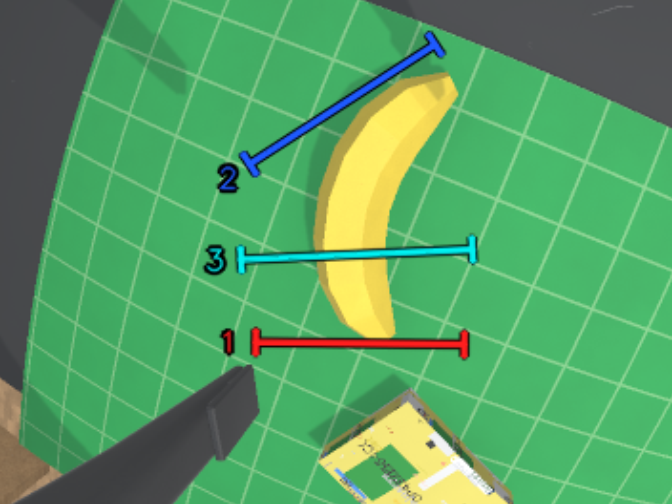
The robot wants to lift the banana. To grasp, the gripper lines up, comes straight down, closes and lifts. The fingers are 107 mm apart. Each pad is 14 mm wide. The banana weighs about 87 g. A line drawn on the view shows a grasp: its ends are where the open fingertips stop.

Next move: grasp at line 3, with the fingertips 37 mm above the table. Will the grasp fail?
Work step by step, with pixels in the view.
Open fingertips: (241, 259) and (472, 249)
Way in: clear.
Between the pads: nothing. They close 6 mm short of it.
Answer: Yes
